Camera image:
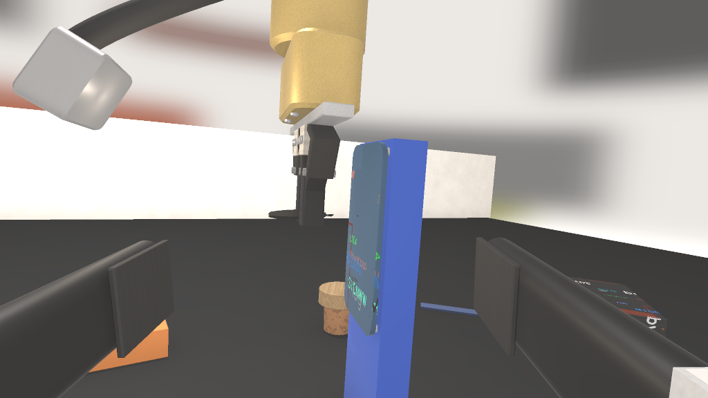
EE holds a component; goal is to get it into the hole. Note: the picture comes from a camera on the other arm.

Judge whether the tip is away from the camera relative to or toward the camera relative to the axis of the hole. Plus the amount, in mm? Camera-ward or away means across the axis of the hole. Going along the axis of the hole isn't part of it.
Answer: Hard to tell from this view: probably between 11.0 mm toward and 1.0 mm toward. I'd look again from closer, or from another side.

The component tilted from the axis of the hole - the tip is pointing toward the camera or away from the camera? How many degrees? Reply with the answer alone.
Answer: Away, 7°

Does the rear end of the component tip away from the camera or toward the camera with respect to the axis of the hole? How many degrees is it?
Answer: Toward, 7°

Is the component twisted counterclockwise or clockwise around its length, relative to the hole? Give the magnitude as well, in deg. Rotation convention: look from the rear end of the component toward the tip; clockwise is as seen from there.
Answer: Unclear from this view: probably between 2° clockwise and 76° counterclockwise. I'd look again from closer, or from another side.

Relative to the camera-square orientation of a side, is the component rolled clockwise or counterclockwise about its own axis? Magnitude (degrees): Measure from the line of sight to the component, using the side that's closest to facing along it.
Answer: Can't tell exactly from this view: somewhere between 9° clockwise and 70° counterclockwise. A closer look or another angle would help.

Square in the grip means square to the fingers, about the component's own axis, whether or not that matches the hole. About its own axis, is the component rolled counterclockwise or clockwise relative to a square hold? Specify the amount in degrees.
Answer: Hard to tell from this view: probably between 0° and 79° counterclockwise. A closer look or another angle would help.
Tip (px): (332, 215)
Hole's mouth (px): (357, 216)
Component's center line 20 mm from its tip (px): (302, 214)
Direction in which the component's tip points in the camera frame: [0.92, 0.03, 0.39]
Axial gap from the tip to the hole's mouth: 17.9 mm
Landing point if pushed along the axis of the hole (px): (358, 216)
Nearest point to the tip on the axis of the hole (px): (331, 215)
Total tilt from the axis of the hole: 7°
